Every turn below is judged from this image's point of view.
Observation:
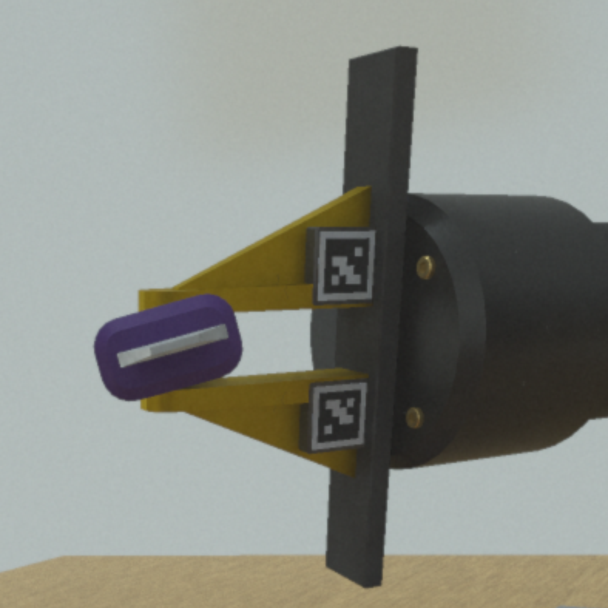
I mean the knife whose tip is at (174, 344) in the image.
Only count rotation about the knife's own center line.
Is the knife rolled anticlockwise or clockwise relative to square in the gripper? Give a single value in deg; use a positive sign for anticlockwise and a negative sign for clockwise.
15
